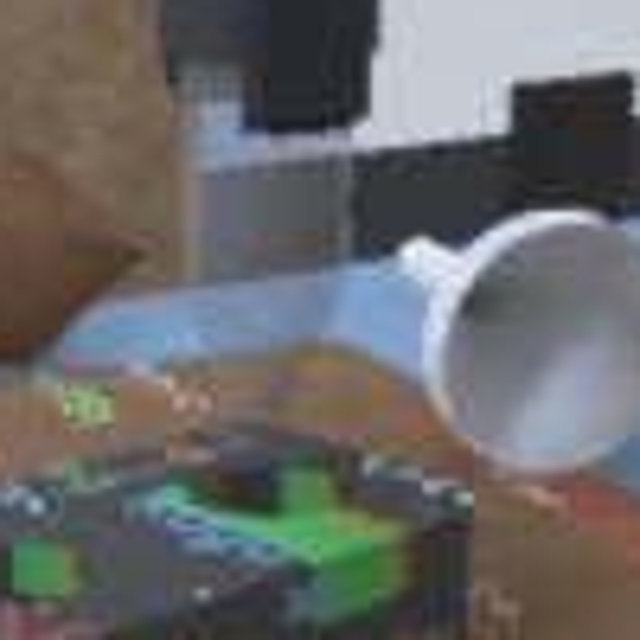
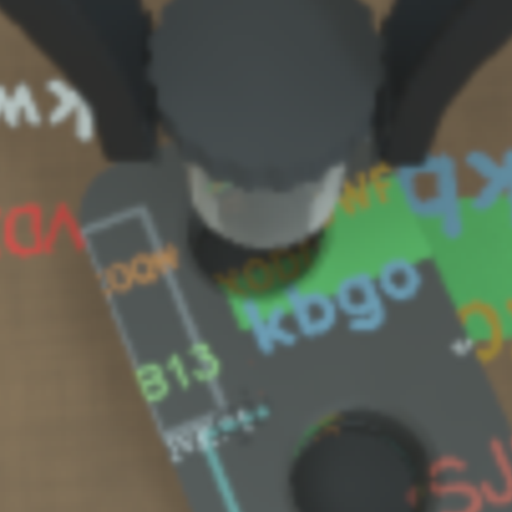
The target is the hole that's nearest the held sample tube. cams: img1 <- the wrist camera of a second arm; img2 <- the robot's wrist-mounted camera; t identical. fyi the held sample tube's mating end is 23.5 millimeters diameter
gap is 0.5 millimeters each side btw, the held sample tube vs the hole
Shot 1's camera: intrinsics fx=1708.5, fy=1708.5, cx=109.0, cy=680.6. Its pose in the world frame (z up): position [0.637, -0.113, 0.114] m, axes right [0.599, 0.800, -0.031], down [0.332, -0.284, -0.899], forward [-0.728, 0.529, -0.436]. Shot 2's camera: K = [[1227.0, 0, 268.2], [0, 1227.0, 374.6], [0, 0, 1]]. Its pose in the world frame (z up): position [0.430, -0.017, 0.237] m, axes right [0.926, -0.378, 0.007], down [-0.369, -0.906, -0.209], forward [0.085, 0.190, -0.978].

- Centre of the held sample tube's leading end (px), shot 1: (258, 423)
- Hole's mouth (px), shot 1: (270, 484)
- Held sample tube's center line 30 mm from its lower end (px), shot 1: (263, 213)
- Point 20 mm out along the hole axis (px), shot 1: (272, 352)
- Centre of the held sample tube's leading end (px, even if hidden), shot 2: (264, 222)
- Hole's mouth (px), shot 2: (255, 227)
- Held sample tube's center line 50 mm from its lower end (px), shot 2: (266, 89)
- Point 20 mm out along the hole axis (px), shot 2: (254, 187)
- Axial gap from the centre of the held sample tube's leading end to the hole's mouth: 10 mm
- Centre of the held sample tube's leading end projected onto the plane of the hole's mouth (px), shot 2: (264, 241)
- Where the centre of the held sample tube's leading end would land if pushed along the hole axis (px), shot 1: (258, 490)
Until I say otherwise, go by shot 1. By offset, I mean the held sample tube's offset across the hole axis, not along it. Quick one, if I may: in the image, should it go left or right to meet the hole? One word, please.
right
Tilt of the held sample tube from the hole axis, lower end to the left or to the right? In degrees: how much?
Left, 1°
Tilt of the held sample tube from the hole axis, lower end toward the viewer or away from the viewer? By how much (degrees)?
0°
